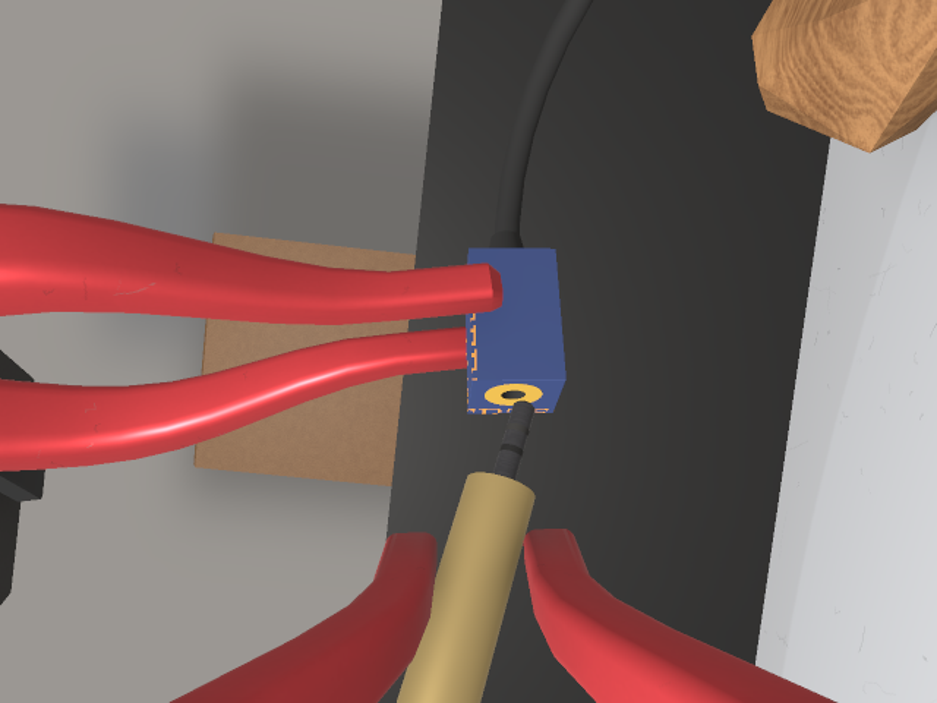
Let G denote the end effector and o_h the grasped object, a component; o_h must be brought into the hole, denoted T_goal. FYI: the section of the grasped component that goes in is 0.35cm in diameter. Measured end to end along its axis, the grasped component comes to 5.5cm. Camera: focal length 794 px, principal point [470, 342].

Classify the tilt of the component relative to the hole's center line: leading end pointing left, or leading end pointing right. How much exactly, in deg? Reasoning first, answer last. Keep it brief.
Leading end at [525, 404]
30 mm back along its center line: [469, 595]
If it were straight, that would be at [536, 607]
The difference has a component of 65.9 px left
At about 7.26 px/mm, that's 65.9 / 7.26 = 9.1 mm
Its back end leans asin(9.1 / 30) = 18° that way, so its leading end points right
=> right, 18°
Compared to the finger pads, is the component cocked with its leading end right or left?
right
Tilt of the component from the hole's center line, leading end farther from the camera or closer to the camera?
farther
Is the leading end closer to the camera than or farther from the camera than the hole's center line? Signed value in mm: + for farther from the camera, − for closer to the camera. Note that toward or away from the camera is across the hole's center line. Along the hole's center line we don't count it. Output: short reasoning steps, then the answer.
Leading end at [525, 404], hole at [513, 394]
Gap along the axis ≈ 5.1 mm
Pushed straight in, it lands at [523, 373]
Its miss has a component of 20.4 px closer to the camera
Scale that way ≈ 2.34 px/mm
Offset = 20.4 / 2.34 = 8.7 mm
=> -8.7
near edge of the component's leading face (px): [525, 400]
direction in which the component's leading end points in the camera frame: [0.29, -0.84, 0.46]
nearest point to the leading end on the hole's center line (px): [514, 423]
